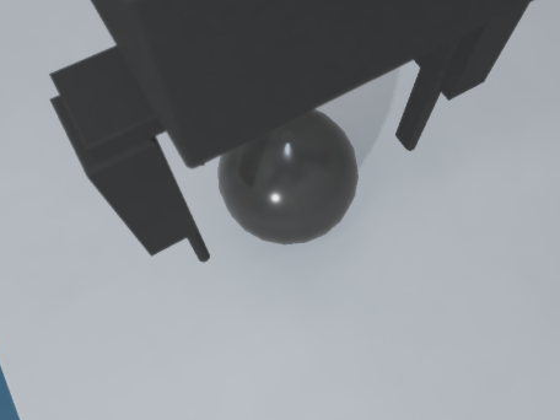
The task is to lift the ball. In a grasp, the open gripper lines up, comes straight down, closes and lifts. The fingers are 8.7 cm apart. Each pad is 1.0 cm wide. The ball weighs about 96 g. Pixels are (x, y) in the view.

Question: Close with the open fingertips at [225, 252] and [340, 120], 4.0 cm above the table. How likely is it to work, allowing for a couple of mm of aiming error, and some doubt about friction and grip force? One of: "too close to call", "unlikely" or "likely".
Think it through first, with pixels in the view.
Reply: Way in: clear.
The fingers overlap it by 2.7 cm from their tips.
Width at the pads: 6.5 cm
Once gripped, the pads press on it about 15° from head-on.
Weight: about 96 g
Center of mass: [287, 175], 0.4 cm horizontally from the middle of where it's gripped
The pads can hold that.
Answer: likely
